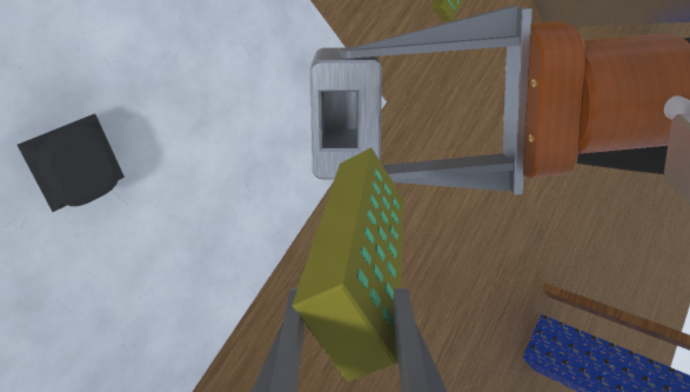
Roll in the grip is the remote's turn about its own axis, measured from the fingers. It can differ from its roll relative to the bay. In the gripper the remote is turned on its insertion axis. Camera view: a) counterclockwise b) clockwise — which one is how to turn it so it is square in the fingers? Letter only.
b

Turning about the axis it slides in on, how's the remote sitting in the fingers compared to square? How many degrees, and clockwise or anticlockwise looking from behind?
31 degrees anticlockwise

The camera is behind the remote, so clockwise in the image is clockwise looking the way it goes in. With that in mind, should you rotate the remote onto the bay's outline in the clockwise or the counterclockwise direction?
Rotate it in the clockwise direction.

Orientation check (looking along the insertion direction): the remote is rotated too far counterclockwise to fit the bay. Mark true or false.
True

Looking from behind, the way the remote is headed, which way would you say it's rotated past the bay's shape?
Counterclockwise.

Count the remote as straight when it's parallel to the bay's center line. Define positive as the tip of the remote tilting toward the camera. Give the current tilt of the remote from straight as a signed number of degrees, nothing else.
2

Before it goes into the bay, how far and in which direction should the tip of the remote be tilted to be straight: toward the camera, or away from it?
2° away from the camera

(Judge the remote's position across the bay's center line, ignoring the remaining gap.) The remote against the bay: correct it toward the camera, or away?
toward the camera

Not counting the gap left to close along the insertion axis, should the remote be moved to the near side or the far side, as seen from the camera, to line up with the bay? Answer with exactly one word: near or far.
near

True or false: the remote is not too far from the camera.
False

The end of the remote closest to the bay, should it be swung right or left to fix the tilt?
It should be swung left.

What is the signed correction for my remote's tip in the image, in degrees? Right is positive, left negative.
-7°

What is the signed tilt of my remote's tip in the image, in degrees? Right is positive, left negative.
7°

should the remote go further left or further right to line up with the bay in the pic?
further left
